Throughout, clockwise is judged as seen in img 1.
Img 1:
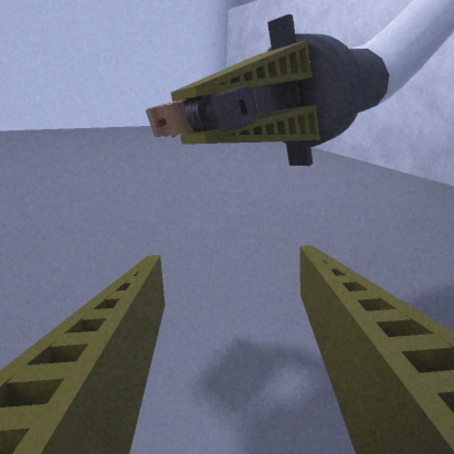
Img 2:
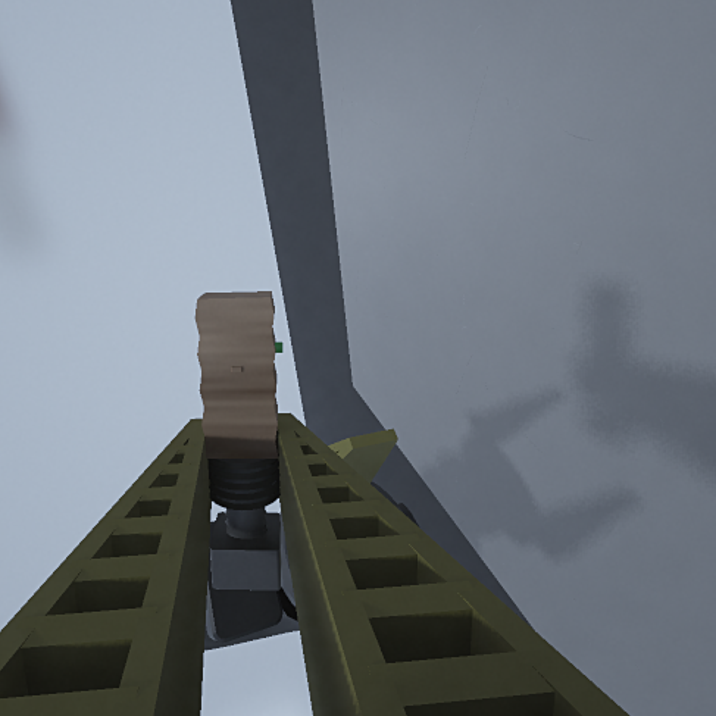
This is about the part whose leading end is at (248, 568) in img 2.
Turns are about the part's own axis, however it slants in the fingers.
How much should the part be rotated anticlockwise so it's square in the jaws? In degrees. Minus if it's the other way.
-7
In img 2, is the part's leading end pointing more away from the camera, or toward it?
Away
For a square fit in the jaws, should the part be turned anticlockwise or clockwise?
Clockwise
